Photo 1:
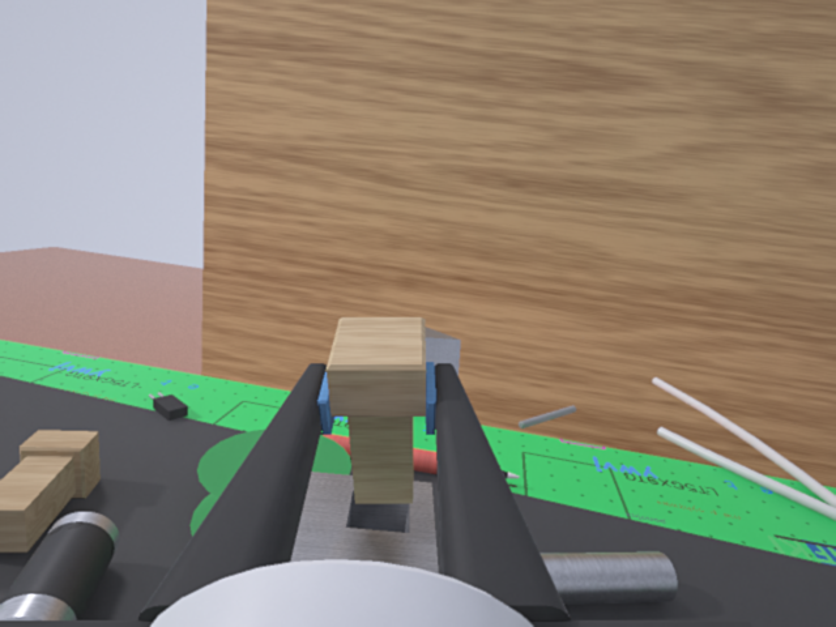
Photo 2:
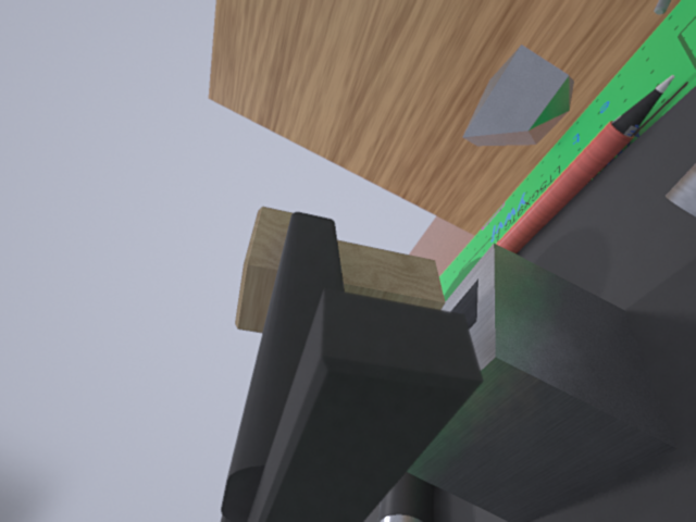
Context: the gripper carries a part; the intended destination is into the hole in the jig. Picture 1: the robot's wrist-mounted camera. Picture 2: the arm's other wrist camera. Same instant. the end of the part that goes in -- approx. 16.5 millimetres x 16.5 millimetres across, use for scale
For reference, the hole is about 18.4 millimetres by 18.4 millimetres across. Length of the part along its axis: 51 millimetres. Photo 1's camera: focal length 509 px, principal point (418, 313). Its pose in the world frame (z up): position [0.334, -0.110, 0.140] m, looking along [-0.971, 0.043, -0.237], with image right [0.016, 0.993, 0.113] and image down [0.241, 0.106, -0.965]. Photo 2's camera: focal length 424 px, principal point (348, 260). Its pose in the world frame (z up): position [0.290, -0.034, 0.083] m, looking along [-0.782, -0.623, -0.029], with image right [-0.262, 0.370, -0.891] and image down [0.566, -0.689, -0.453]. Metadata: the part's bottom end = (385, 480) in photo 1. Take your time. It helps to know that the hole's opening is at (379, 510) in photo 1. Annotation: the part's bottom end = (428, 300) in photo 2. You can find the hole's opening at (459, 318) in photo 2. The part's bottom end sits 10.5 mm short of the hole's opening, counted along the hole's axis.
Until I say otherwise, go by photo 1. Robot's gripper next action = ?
Swing the part's tail end 6° to the right and 17° further from the camera, pivoting on its tip. Move the part 0.0009 m to the left. Then guide it straight in.
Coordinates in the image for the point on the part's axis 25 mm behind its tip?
(382, 417)
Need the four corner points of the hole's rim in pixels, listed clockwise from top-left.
(352, 490), (409, 495), (409, 533), (345, 527)
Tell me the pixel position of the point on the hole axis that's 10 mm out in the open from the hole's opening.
(382, 481)
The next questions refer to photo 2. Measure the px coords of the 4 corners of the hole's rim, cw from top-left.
(478, 278), (477, 321), (440, 360), (445, 316)
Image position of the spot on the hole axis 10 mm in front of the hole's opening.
(428, 303)
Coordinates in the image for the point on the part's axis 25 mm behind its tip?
(342, 284)
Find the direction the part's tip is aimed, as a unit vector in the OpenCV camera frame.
[0.96, 0.19, 0.18]
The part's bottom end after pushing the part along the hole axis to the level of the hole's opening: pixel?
(461, 317)
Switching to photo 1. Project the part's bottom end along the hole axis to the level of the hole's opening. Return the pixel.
(382, 511)
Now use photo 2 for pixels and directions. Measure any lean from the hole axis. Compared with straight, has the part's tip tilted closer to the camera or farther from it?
Farther from the camera.
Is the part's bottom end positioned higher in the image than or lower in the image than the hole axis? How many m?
0.0006 m higher
